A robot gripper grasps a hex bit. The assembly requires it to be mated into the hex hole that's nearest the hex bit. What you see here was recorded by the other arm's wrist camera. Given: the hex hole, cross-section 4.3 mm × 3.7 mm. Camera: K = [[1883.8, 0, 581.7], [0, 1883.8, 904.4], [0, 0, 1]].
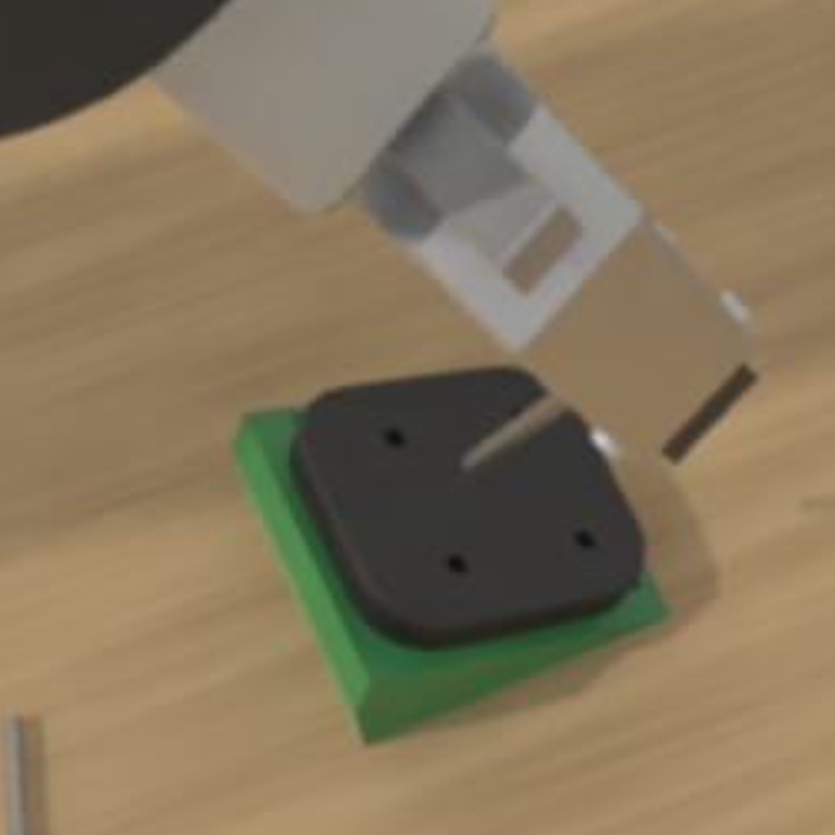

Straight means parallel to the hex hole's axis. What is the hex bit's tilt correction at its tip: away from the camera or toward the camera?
The tip needs 13° toward the camera.
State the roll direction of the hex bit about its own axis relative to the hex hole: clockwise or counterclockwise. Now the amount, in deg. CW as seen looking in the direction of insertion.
Can't tell exactly from this view: probably between 6° clockwise and 43° counterclockwise. I'd look again from closer, or from another side.
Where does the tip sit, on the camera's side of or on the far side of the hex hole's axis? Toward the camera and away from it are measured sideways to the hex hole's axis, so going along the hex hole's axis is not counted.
far side
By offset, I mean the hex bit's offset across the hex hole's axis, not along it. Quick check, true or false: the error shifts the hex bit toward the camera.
False
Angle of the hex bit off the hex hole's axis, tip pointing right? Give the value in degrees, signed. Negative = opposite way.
-15
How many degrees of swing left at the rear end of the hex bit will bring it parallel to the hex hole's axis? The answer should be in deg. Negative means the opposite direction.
15
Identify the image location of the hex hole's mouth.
(458, 563)
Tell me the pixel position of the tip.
(471, 463)
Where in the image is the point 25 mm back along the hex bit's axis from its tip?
(544, 411)
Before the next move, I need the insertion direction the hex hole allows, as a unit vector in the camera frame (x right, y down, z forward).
[-0.36, 0.43, 0.83]
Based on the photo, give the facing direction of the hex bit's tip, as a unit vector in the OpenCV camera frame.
[-0.49, 0.12, 0.86]
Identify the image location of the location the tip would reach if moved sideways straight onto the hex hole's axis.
(494, 496)
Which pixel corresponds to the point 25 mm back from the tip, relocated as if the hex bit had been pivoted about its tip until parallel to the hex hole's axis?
(523, 362)
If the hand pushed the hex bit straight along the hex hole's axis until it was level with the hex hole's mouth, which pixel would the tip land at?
(436, 532)
